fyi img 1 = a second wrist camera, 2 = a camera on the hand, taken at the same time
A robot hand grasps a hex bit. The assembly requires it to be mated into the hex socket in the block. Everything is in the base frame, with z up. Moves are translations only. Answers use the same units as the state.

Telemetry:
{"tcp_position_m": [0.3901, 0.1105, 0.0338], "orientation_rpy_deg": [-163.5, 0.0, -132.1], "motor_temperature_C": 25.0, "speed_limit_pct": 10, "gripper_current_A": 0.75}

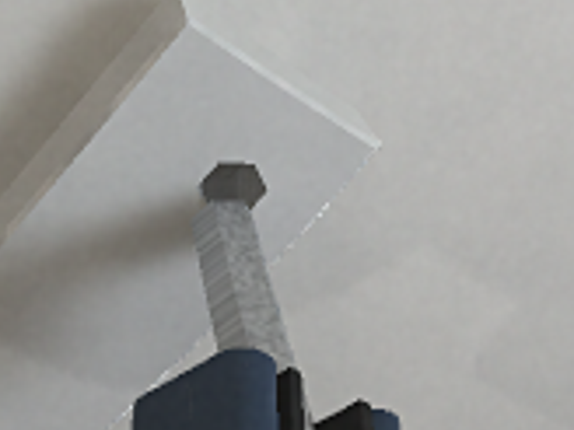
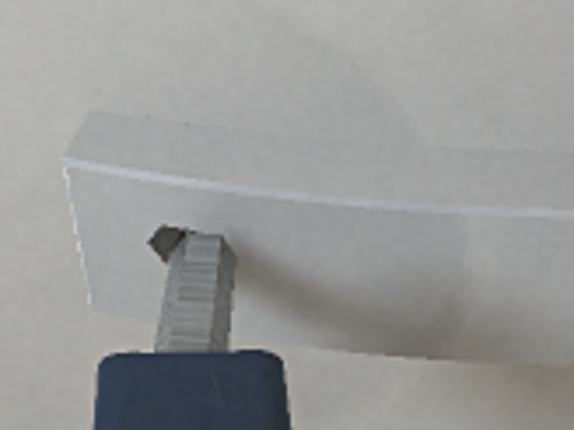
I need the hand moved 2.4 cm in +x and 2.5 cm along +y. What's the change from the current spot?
[0.0240, 0.0250, 0.0000]

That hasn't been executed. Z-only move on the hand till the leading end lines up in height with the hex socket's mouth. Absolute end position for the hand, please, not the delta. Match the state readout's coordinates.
[0.3901, 0.1105, 0.0330]
